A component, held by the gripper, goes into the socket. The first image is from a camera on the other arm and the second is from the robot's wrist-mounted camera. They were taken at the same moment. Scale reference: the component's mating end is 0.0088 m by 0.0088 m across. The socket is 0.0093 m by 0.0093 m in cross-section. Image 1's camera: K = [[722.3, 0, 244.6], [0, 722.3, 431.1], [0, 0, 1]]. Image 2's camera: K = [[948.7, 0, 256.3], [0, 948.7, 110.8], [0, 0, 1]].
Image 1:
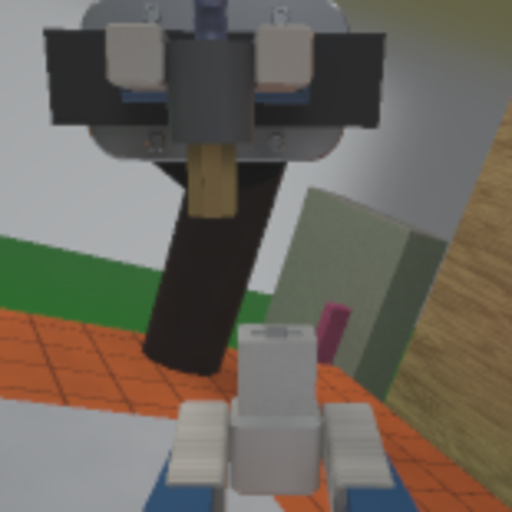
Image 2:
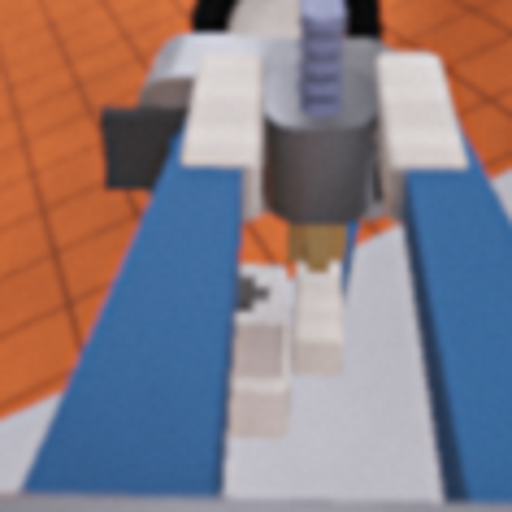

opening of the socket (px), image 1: [276, 332]
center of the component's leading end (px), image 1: [211, 214]
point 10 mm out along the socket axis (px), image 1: [277, 278]
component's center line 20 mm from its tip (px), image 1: [210, 98]
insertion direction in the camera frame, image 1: [0.00, 0.93, 0.36]
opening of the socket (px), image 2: [243, 293]
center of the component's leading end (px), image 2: [315, 256]
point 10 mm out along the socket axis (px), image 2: [242, 250]
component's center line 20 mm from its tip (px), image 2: [318, 145]
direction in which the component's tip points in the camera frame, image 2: [0.01, 0.86, 0.51]
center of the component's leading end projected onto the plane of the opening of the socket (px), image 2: [311, 347]
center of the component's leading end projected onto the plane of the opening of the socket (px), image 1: [213, 319]

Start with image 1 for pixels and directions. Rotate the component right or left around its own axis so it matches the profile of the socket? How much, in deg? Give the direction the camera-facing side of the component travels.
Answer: Unclear from this view: probably between 18 deg left and 11 deg right. A closer look or another angle would help.

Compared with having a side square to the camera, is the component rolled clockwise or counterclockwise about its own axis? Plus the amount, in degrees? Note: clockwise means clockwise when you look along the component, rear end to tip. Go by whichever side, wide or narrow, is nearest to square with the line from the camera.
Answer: Can't tell exactly from this view: probably between 20 deg clockwise and 13 deg counterclockwise. A closer look or another angle would help.

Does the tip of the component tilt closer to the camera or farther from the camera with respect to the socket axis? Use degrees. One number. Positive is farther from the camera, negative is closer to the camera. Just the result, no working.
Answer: 2

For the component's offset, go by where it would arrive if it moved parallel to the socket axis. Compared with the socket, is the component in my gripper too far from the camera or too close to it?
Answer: It's too far from the camera.

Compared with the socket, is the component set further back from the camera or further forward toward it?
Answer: Further back

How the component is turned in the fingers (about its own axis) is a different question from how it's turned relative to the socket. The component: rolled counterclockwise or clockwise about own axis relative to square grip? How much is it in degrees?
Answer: Unclear from this view: probably between 5 deg clockwise and 23 deg counterclockwise. A closer look or another angle would help.
